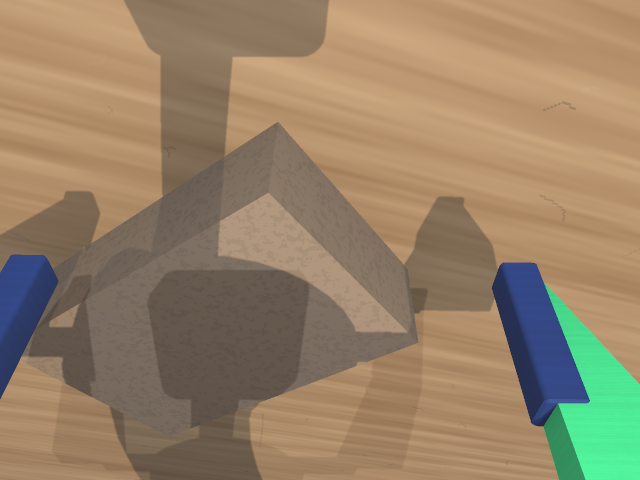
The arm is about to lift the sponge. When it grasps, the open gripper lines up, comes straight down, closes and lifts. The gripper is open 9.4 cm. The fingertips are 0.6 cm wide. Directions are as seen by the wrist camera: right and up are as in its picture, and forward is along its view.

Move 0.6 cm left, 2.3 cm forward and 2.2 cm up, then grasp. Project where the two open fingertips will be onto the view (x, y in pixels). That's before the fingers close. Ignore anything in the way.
(77, 175) and (443, 181)

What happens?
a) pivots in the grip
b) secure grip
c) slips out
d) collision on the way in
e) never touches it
c
